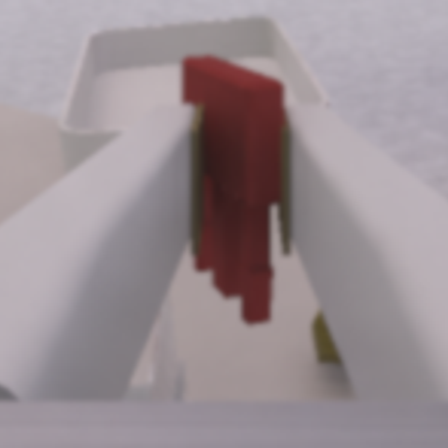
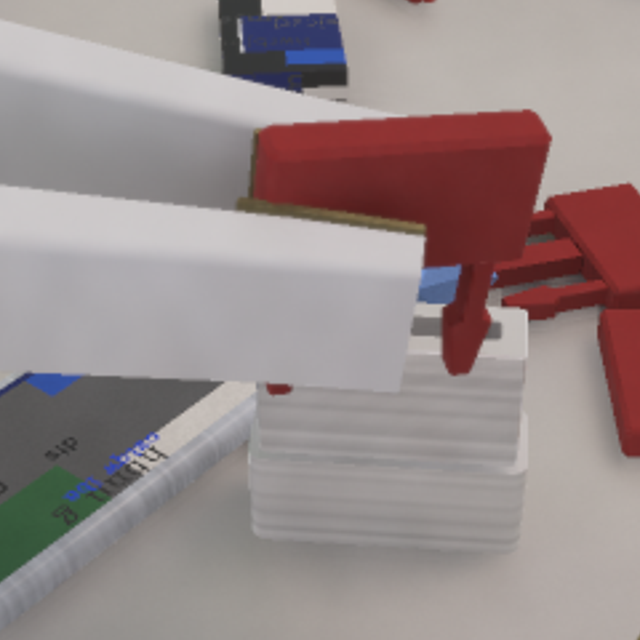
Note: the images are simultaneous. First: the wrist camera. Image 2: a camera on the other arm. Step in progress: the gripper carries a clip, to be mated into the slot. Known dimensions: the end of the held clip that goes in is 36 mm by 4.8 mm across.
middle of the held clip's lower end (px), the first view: (229,292)
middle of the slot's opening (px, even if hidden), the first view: (126,322)
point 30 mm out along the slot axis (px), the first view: (110,184)
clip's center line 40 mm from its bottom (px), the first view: (228,94)
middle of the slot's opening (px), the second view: (392,324)
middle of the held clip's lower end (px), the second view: (368,373)
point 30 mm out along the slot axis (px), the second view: (397,169)
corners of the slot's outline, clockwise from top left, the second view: (286,308), (502,321), (502,340), (282,327)
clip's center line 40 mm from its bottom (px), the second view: (403,162)
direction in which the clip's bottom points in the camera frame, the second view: [-0.13, 0.70, 0.71]
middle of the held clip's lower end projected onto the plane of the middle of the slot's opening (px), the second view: (367,405)
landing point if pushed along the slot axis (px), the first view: (231,321)
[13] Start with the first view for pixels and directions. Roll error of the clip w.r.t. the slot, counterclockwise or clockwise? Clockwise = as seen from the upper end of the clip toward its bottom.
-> counterclockwise
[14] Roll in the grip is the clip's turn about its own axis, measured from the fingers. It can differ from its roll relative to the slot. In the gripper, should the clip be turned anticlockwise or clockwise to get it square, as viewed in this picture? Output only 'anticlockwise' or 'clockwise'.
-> clockwise
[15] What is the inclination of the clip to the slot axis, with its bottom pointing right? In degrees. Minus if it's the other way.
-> -5
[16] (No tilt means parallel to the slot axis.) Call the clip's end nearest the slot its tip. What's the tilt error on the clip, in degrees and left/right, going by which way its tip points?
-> 5° left
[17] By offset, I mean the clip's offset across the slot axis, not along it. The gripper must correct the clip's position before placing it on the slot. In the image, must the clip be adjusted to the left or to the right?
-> To the left
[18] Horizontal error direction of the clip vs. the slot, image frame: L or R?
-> R
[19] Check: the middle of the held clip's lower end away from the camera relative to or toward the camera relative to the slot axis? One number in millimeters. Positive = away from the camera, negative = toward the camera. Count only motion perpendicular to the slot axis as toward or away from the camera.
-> -5
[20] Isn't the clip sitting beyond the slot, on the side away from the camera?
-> No
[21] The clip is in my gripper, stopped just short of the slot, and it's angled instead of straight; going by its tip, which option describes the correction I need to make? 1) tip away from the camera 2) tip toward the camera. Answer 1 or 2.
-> 1
